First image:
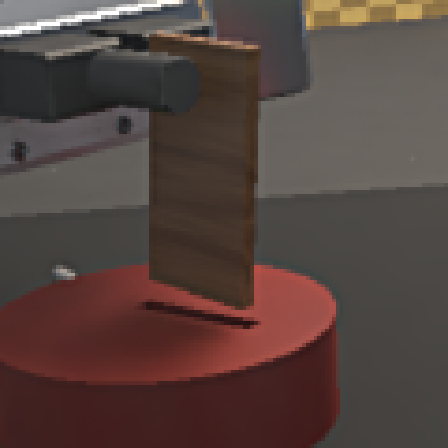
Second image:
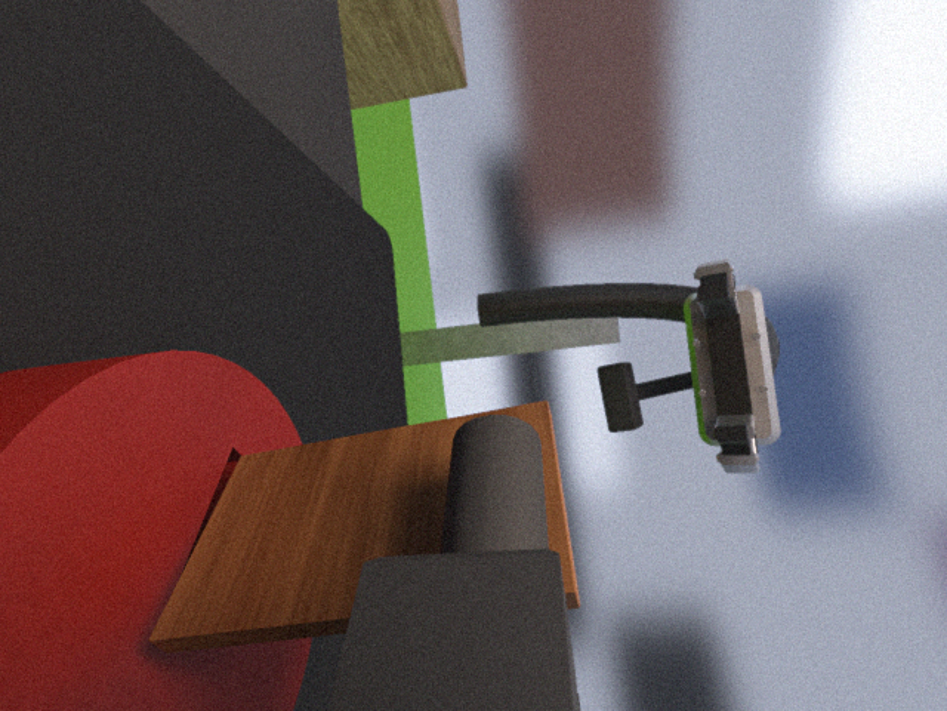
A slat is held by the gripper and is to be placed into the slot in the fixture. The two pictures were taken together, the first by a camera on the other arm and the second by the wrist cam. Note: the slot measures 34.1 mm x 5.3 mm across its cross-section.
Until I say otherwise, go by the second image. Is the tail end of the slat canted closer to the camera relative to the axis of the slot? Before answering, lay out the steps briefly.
If it were straight, the slat would be seen about 53° from end-on
It's seen about 50° from end-on
Its tail end leans 53 - 50 = 3° closer to the camera, so its leading end points farther from the camera
Answer: Yes
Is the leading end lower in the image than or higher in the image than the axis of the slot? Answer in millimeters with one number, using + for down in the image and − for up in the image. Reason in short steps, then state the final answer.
Leading end at [208, 540], slot at [207, 538]
Gap along the axis ≈ 3.7 mm
Pushed straight in, it lands at [188, 541]
Its miss has a component of 2.0 px down in the image
Scale that way ≈ 6.26 px/mm
Offset = 2.0 / 6.26 = 0.3 mm
Answer: 0.3
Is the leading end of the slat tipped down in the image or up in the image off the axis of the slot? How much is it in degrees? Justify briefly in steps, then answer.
Leading end at [208, 540]
50 mm back along its center line: [501, 496]
If it were straight, that would be at [507, 522]
The difference has a component of 26.8 px up in the image
At about 6.99 px/mm, that's 26.8 / 6.99 = 3.8 mm
Its tail end leans asin(3.8 / 50) = 4° that way, so its leading end points down in the image
Answer: 4° down
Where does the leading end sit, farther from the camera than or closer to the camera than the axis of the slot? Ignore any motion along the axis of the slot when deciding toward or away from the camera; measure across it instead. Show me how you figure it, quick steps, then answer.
The second image: leading end at [208, 540], slot at [207, 538]
The first image: leading end at [199, 293], slot at [196, 314]
Let g be the gap along the axis, d the offset away from the second image's camera, and s the offset downward in the second image
s ≈ 0.3 mm
In the second image it looks 0.2 mm out along the axis: 0.8 g + 0.6 d = 0.2
In the first image it looks 4.9 mm out along the axis: 0.94 g - 0.32 d + 0.09 s = 4.9
Solving: g = 3.6 mm, d = -4.5 mm
Answer: Closer
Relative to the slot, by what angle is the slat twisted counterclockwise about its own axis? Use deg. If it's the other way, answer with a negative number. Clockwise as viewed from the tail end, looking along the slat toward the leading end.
-10
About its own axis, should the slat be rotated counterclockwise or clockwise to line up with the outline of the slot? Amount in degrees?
10° counterclockwise
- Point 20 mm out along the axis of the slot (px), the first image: [190, 232]
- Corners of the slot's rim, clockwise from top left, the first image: [135, 306], [149, 300], [261, 321], [248, 328]
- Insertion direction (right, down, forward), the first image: [0.07, 0.91, 0.41]
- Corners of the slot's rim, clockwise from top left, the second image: [232, 446], [246, 460], [174, 653], [152, 645]
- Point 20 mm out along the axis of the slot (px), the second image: [313, 532]
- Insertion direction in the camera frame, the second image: [-0.98, 0.11, 0.15]
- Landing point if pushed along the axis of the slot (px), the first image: [200, 307]
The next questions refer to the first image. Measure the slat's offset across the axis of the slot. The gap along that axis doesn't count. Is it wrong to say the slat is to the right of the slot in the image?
No
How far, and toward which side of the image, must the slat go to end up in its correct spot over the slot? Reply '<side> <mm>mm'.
left 0.9mm
